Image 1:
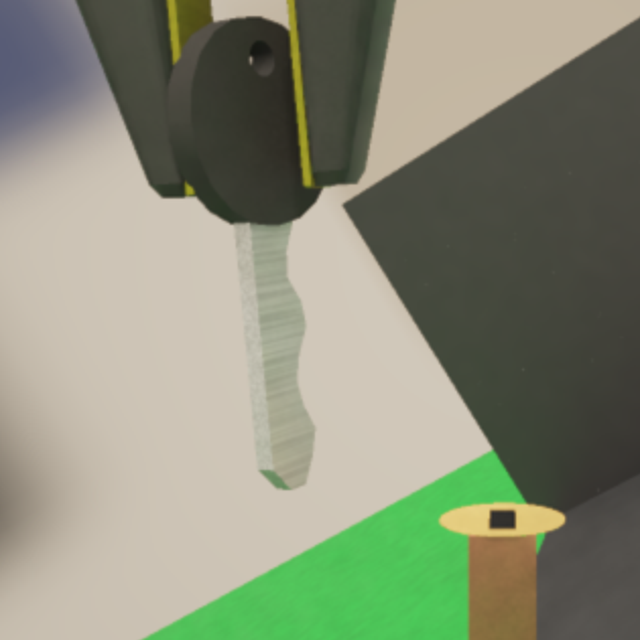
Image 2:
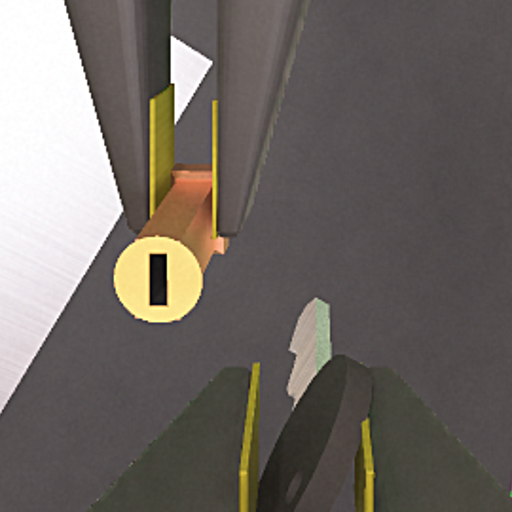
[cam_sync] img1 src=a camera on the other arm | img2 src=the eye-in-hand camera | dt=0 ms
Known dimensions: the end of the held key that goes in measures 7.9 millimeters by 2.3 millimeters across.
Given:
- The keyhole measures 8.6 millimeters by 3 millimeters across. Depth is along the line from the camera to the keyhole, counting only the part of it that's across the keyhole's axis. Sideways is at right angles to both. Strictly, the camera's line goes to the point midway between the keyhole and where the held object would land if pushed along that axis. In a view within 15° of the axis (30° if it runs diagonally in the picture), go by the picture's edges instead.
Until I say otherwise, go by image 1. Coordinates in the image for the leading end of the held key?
(291, 486)
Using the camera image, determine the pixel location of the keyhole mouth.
(502, 519)
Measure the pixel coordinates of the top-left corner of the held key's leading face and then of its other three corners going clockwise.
(276, 489), (290, 483), (305, 484), (292, 490)
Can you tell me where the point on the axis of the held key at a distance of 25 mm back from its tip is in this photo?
(270, 268)
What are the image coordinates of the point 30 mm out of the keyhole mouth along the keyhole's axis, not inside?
(502, 250)
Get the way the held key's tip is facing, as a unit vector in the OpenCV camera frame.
[0.08, 1.00, 0.05]
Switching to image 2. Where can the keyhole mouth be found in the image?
(158, 279)
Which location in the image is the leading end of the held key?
(309, 315)
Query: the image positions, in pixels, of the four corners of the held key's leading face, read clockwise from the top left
(306, 305), (319, 312), (311, 326), (298, 318)
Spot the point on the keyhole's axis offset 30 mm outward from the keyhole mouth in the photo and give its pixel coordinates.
(104, 370)
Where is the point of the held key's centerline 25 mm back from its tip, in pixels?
(308, 391)
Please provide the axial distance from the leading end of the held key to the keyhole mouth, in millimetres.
2.9
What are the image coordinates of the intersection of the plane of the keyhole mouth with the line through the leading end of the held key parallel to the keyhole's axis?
(310, 307)
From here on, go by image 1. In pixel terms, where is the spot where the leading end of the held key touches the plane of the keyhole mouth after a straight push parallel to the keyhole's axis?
(291, 512)
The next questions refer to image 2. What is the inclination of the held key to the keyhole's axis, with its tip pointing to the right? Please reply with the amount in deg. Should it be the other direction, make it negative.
-4
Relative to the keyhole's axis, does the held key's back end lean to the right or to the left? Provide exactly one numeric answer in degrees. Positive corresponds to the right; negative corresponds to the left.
+4
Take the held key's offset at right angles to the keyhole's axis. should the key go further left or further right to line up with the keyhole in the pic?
further left
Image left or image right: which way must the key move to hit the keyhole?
Image left
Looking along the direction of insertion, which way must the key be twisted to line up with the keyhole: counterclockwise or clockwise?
counterclockwise
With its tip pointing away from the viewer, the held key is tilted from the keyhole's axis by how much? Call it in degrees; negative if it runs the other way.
+4
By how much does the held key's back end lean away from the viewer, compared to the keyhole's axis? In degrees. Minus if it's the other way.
-4
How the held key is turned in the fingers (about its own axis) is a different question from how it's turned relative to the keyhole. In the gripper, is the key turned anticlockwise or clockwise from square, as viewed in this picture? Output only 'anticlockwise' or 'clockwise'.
clockwise
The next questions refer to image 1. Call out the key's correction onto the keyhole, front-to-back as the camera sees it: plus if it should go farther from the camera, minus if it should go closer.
-5.9 mm
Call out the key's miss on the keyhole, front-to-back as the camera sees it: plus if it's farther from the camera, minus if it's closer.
+5.9 mm
